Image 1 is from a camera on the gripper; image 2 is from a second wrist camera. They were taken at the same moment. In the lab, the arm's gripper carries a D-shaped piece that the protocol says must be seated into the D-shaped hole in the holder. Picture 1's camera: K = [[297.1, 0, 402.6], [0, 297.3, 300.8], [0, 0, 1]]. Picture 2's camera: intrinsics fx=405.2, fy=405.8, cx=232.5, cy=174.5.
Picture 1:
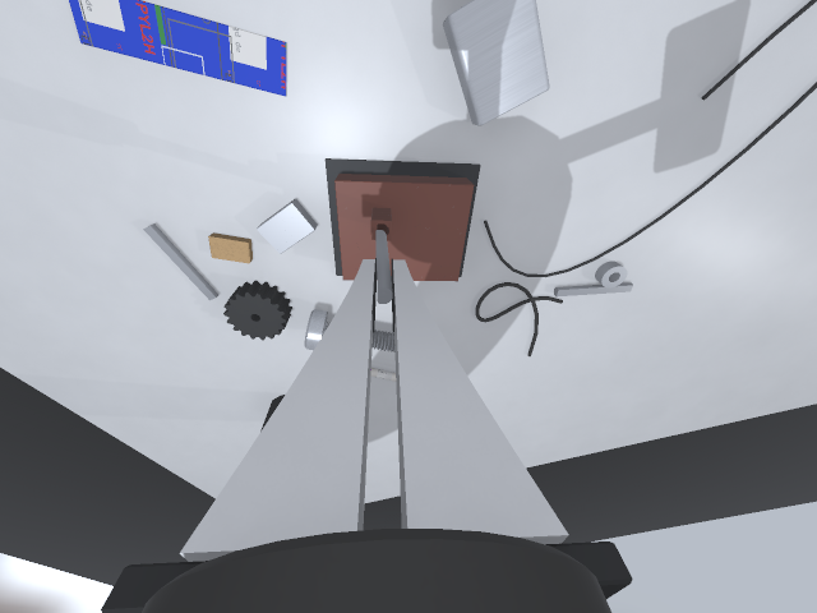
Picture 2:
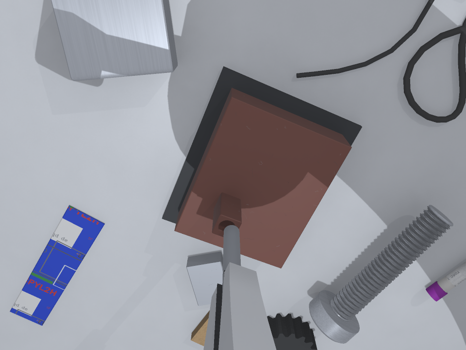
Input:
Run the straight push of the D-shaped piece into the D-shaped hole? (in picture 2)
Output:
No. Tilt the D-shaped piece's rear end 2° away from the viewer, pivoting on its tip. Move the D-shaped piece 0.3 cm to the left and 0.2 cm toward the viewer. Then push it straight in.
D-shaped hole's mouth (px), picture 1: (381, 230)
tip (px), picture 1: (379, 236)
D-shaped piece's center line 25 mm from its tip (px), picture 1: (380, 252)
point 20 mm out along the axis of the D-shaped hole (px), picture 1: (381, 243)
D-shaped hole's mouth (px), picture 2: (226, 227)
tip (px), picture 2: (231, 231)
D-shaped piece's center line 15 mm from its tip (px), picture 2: (231, 246)
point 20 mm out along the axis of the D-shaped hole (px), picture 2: (226, 248)
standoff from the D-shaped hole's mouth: 0.0 cm
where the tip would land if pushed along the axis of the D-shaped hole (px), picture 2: (231, 231)
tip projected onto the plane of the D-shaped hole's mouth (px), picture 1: (379, 236)
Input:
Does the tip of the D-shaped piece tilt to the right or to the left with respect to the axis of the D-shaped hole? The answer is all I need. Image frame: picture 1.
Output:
left
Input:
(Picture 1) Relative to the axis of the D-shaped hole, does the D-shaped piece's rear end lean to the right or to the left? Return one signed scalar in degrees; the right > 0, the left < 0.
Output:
2
